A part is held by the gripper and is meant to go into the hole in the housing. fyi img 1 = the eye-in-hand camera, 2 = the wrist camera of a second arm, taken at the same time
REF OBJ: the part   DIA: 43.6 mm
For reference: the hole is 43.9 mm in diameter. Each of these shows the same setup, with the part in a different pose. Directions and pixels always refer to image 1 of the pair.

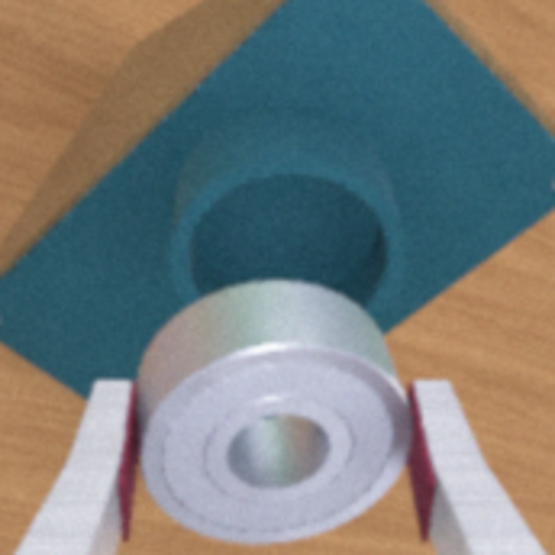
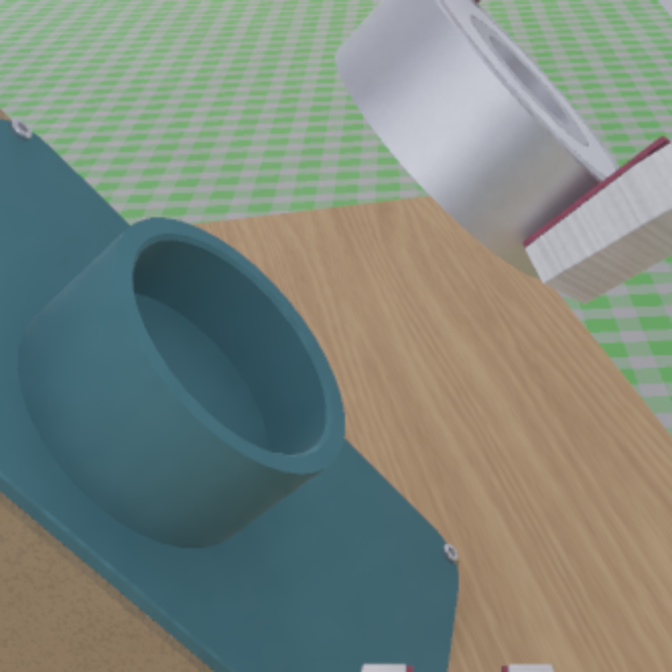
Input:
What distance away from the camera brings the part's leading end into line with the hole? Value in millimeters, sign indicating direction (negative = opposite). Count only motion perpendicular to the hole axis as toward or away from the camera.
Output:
10.9
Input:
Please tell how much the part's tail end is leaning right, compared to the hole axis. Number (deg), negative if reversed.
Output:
7

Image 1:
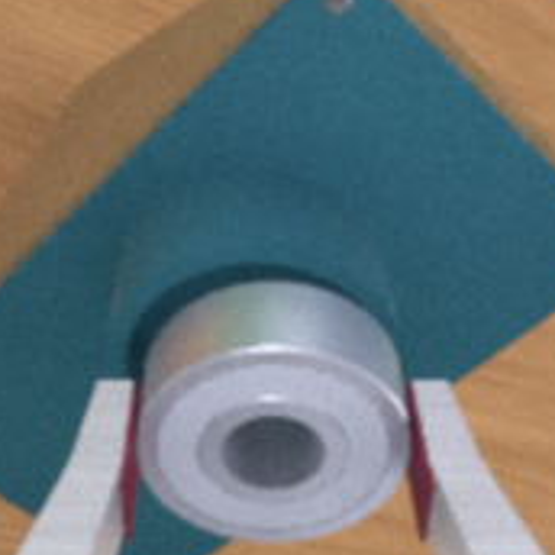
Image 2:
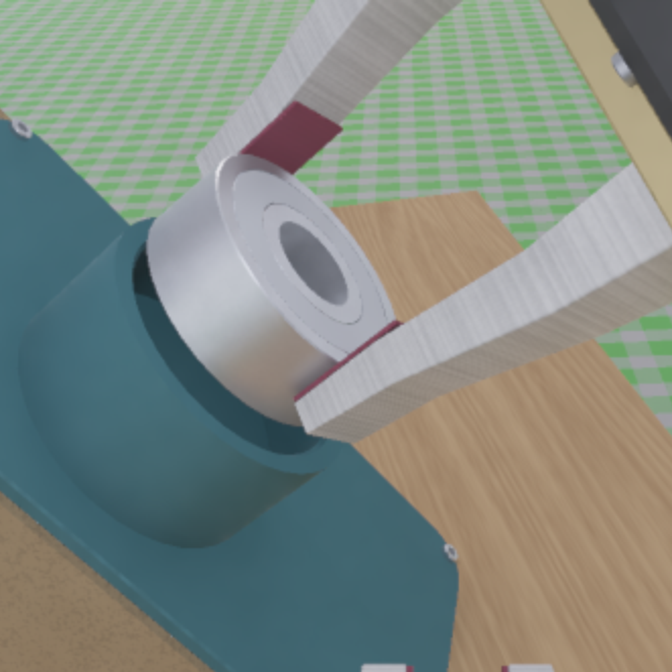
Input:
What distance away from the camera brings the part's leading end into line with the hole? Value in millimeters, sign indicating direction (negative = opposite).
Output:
0.0
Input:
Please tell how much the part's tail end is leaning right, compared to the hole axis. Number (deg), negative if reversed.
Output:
-1
